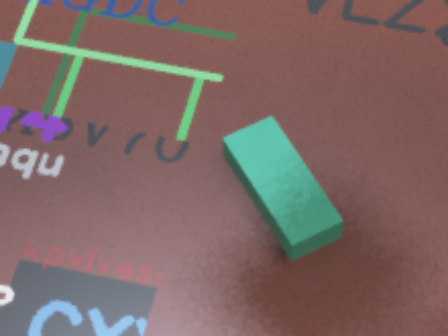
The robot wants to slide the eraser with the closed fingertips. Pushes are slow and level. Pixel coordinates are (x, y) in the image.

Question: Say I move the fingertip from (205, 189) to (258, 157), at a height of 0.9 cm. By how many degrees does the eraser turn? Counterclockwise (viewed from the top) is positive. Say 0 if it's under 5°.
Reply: -35
